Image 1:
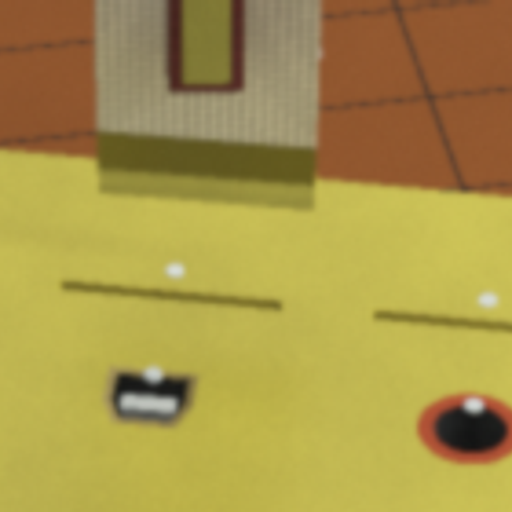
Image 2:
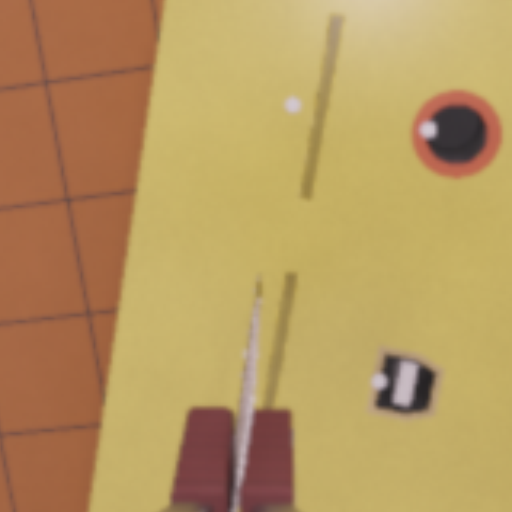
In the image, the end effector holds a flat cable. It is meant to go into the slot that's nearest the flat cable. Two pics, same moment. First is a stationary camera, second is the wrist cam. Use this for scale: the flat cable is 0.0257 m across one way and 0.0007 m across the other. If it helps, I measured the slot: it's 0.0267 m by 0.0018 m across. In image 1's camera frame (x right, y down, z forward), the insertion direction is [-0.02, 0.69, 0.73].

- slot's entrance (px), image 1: [170, 293]
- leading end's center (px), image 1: [206, 200]
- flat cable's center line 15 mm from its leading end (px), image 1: [206, 105]
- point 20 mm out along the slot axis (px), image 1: [172, 160]
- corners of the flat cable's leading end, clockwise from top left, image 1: [102, 189], [311, 206], [311, 210], [101, 194]
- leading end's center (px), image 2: [246, 362]
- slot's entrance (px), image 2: [276, 359]
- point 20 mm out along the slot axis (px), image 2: [261, 419]
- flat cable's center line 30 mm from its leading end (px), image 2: [237, 475]
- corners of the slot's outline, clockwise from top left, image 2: [285, 272], [297, 274], [267, 444], [255, 441]
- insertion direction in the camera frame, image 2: [0.11, -0.15, 0.98]
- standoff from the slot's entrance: 11.7 mm
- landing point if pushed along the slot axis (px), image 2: [256, 331]
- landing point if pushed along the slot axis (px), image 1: [205, 277]

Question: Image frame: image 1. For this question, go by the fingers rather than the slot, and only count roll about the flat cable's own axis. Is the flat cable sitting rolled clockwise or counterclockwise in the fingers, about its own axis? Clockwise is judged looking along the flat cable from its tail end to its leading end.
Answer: clockwise

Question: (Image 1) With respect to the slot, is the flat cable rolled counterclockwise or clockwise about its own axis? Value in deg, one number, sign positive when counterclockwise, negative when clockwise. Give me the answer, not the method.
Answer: 1

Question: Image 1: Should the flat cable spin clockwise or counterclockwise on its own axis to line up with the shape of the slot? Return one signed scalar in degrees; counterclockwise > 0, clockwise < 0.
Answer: -1

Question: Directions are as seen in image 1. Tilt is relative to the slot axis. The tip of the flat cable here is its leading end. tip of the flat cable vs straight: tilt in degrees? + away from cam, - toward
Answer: +5°

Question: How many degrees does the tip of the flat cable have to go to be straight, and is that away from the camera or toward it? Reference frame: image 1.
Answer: 5°, toward the camera

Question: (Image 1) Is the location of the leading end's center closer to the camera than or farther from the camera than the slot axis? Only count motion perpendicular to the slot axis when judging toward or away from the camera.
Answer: farther

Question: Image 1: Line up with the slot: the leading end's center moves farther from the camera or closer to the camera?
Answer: closer

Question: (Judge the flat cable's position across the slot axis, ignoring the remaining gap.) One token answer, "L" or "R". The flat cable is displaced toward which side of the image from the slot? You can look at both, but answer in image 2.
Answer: L
